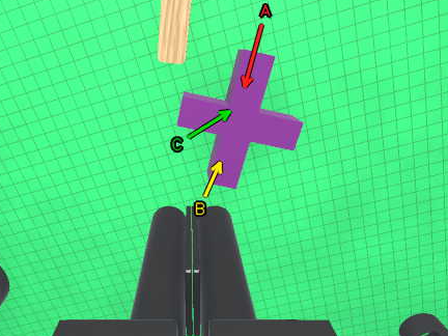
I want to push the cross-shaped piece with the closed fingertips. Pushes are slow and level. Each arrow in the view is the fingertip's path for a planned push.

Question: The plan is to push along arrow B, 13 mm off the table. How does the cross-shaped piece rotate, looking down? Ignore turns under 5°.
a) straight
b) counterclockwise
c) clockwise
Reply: a
